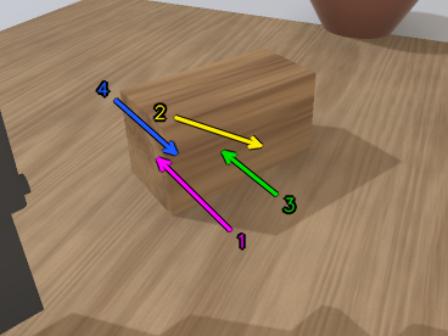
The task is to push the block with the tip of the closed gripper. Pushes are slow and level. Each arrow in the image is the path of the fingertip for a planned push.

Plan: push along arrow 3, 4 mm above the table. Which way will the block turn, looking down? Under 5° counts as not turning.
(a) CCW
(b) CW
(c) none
c
